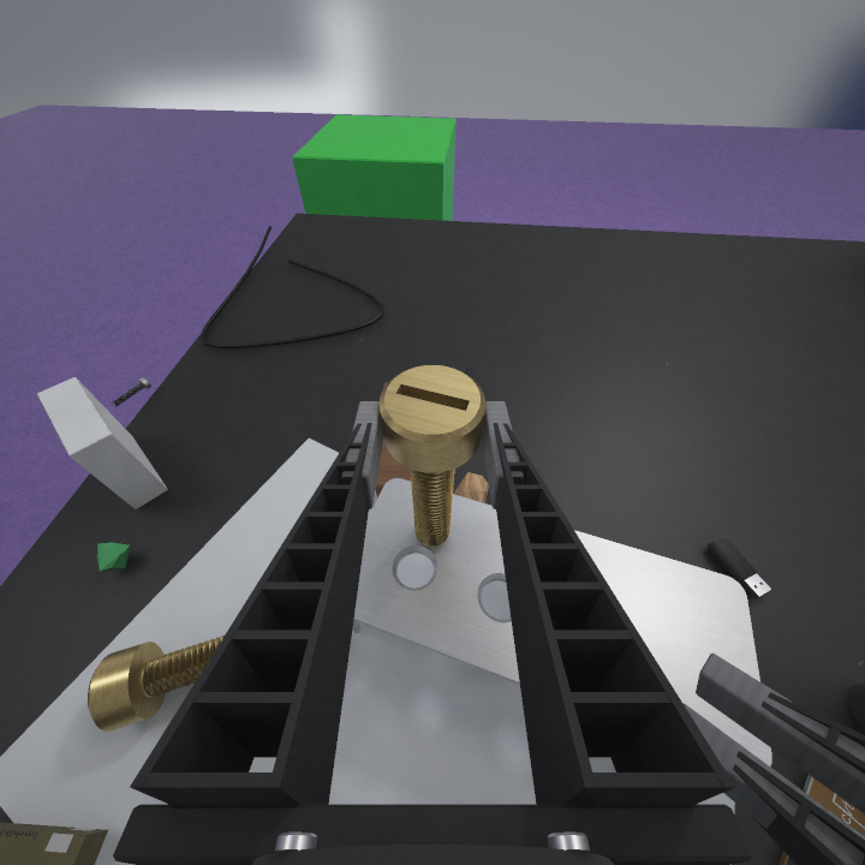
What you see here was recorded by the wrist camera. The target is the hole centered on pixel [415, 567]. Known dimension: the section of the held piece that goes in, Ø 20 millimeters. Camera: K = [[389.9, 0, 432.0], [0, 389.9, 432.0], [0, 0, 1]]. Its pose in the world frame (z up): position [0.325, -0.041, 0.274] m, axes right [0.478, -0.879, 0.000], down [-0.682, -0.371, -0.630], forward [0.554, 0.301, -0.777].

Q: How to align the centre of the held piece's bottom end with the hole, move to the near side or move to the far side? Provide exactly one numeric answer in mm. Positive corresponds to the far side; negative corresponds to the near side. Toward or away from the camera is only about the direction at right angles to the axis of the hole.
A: -19.3
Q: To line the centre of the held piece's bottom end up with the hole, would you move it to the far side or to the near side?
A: Near side
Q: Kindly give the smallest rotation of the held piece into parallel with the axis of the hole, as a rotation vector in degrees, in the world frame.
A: [0, 0, 0]
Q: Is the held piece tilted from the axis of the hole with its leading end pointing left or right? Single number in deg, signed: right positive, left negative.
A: 0.0
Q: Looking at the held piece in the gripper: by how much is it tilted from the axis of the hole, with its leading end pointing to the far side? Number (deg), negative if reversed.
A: 0.0
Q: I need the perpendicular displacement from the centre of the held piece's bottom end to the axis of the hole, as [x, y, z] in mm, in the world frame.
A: [-22.0, -1.1, 0.0]
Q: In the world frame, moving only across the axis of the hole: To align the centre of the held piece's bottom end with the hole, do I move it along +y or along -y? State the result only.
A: -y
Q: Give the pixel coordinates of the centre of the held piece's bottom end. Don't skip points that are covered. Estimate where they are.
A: (432, 531)
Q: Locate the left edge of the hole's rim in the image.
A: (396, 568)
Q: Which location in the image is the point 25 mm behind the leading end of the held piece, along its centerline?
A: (432, 510)
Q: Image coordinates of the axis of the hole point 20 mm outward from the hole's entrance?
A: (413, 552)
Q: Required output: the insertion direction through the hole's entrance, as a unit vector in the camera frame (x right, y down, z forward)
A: [0.00, 0.63, 0.78]
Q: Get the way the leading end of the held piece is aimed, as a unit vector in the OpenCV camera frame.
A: [0.00, 0.63, 0.78]
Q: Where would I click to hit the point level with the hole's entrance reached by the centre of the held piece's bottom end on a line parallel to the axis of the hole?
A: (432, 532)
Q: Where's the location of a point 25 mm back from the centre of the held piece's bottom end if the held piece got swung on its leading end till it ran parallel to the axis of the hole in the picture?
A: (432, 510)
